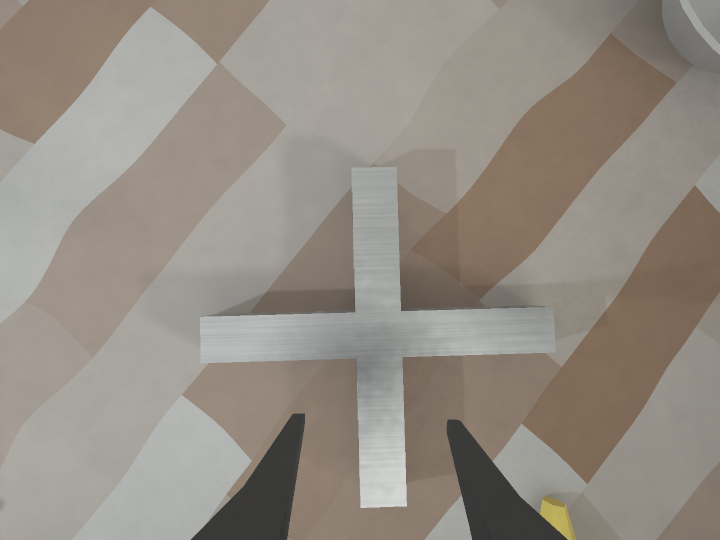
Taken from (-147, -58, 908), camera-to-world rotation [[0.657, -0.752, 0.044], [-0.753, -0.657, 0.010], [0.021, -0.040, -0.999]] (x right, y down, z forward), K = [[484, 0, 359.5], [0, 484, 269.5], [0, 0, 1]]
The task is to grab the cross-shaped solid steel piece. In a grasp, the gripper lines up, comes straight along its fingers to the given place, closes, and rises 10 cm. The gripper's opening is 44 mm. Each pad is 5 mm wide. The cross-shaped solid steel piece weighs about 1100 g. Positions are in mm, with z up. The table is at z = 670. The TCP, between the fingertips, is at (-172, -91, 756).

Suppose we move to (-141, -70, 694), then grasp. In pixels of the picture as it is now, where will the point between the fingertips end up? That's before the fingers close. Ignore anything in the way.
(379, 296)

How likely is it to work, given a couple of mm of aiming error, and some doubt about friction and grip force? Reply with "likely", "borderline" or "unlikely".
borderline

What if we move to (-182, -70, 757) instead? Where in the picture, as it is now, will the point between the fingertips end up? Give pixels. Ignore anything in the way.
(304, 401)

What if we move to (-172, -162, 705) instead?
(497, 500)

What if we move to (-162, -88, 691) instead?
(378, 360)

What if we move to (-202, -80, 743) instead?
(290, 456)

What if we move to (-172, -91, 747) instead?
(375, 413)

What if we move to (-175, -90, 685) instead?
(362, 381)

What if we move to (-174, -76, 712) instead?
(339, 370)
